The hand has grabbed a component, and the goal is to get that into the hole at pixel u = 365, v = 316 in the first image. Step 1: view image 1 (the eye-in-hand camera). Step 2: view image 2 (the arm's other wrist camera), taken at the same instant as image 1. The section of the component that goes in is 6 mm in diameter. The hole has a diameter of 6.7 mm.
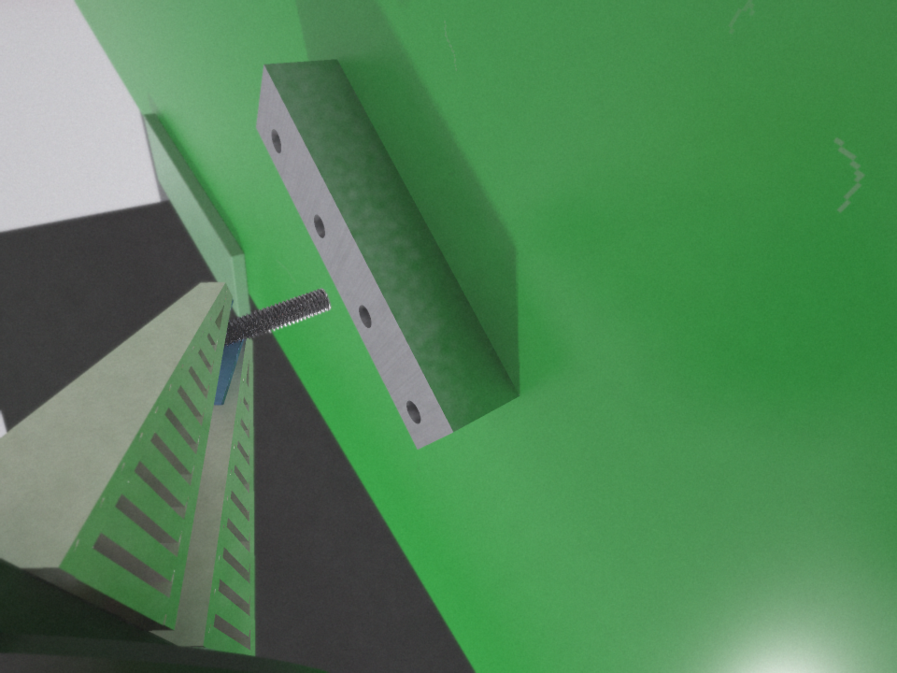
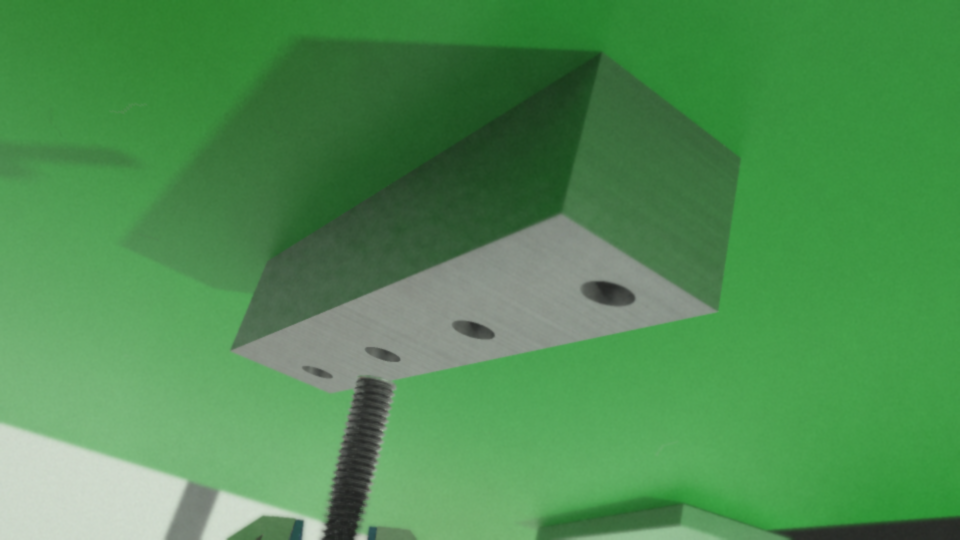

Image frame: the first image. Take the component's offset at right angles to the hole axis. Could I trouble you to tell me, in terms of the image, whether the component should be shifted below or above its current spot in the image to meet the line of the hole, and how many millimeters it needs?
Below, 7.5 mm
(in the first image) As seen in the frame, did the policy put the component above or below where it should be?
Above
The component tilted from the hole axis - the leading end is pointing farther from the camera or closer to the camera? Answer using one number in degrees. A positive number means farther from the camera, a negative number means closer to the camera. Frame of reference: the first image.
-5
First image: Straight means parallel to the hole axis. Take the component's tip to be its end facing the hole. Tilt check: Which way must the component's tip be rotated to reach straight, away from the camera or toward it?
The tip must be rotated 5° away from the camera.
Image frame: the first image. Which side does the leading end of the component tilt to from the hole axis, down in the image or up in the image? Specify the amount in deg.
Up, 1 deg
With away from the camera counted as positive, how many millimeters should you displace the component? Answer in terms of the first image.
8.3 mm
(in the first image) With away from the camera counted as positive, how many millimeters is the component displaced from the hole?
-8.3 mm
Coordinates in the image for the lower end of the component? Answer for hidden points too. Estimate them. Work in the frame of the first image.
[326, 298]
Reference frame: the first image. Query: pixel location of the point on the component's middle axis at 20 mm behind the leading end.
[244, 327]
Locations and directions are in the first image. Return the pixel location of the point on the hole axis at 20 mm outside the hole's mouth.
[295, 341]
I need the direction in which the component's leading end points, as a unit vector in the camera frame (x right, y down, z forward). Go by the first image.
[0.83, -0.36, 0.43]
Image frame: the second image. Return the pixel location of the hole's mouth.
[473, 330]
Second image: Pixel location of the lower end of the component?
[376, 380]
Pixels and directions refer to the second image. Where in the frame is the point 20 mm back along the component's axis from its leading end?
[342, 525]
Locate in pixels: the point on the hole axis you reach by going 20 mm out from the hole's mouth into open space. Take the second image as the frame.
[435, 461]
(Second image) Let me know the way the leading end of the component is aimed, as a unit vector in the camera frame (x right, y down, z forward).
[0.19, -0.91, 0.36]
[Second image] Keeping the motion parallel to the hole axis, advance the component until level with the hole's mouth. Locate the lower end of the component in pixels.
[401, 307]
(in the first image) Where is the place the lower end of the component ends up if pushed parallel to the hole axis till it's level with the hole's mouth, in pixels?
[367, 285]
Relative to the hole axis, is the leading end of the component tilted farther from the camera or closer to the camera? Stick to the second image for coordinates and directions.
Closer
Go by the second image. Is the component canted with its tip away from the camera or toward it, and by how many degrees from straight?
Tip toward the camera, 3°
